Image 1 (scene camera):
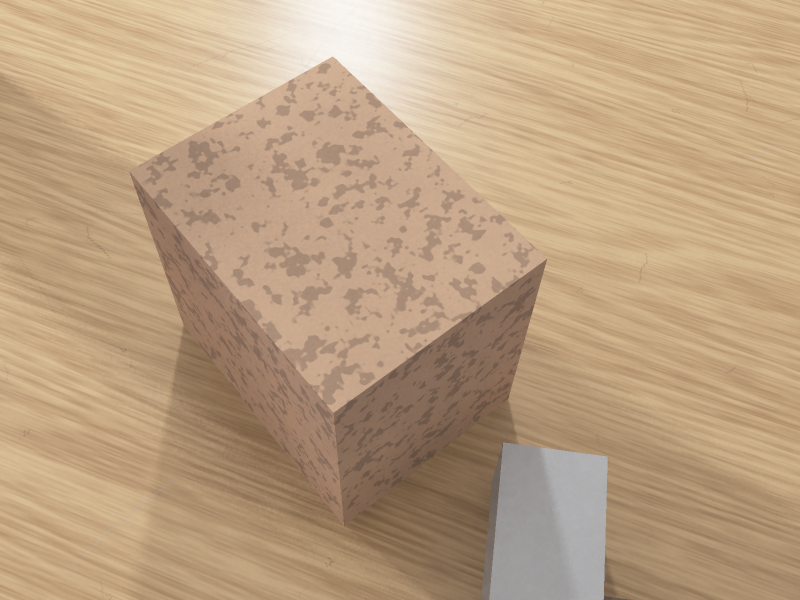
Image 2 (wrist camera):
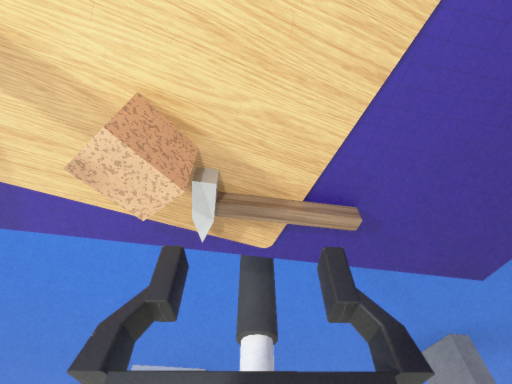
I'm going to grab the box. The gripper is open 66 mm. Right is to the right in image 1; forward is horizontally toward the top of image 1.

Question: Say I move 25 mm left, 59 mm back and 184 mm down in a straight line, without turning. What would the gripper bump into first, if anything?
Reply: The box
